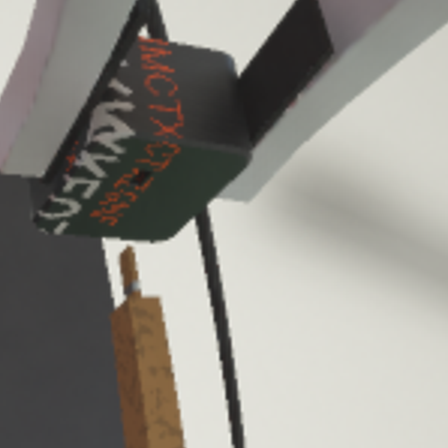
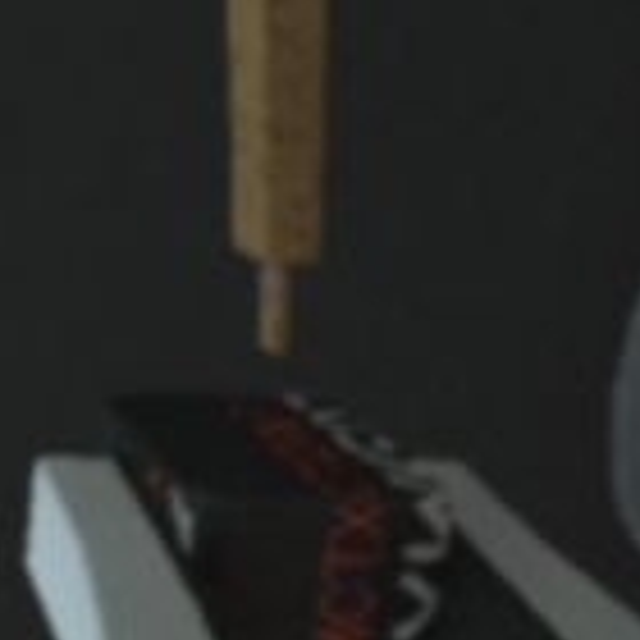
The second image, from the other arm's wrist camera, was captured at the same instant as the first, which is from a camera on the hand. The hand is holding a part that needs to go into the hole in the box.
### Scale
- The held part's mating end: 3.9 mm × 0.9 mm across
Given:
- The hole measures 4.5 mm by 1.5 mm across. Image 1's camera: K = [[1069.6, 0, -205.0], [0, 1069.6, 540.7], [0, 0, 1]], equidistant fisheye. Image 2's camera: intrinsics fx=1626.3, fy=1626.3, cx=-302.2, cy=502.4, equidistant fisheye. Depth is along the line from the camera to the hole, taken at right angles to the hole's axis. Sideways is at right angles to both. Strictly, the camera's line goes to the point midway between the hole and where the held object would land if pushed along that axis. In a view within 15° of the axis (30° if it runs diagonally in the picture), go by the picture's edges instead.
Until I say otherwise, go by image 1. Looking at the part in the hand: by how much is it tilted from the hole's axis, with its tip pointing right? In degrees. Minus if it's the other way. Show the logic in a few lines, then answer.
Tip at (125, 250)
20 mm back along its center line: (146, 386)
If it were straight, that would be at (137, 386)
The difference has a component of 8.5 px right
At about 7.24 px/mm, that's 8.5 / 7.24 = 1.2 mm
Its back end leans asin(1.2 / 20) = 3° that way, so its tip points left
=> -3

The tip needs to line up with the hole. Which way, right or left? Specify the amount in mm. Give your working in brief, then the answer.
Tip at (125, 250), hole at (140, 178)
Gap along the axis ≈ 7.0 mm
Pushed straight in, it lands at (120, 206)
Its miss has a component of 22.7 px left
Scale that way ≈ 7.06 px/mm
Offset = 22.7 / 7.06 = 3.2 mm
=> right, 3.2 mm

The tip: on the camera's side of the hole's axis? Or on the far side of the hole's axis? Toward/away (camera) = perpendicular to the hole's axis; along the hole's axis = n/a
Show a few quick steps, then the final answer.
Image 1: tip at (125, 250), hole at (140, 178)
Image 2: tip at (273, 349), hole at (308, 457)
Let g be the gap along the axis, d the offset away from image 1's camera, and s the offset to the right in image 1
s ≈ -3.2 mm
In image 1 it looks 10.0 mm out along the axis: 0.89 g + 0.45 d + 0.01 s = 10.0
In image 2 it looks -4.0 mm across the axis (right is positive): -0.74 d - 0.67 s = -4.0
Solving: g = 7.1 mm, d = 8.3 mm
=> far side

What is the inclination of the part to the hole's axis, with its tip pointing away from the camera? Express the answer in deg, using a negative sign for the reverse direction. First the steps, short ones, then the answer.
If it were straight, the part would be seen about 67° from end-on
It's seen about 69° from end-on
Its back end leans 69 - 67 = 2° away from the camera, so its tip points towards the camera
=> -2

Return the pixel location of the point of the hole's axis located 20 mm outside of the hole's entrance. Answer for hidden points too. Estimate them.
(155, 315)

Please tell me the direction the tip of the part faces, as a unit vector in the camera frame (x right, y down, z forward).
[-0.07, -0.99, 0.14]

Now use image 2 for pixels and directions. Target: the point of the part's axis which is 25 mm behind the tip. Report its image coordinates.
(275, 58)

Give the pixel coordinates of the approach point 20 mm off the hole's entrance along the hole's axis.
(331, 217)

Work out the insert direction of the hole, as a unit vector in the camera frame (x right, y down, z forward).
[0.00, 0.95, 0.32]

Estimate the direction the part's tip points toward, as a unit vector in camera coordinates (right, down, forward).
[0.07, 0.95, 0.32]

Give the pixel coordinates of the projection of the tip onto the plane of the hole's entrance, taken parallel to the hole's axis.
(265, 427)
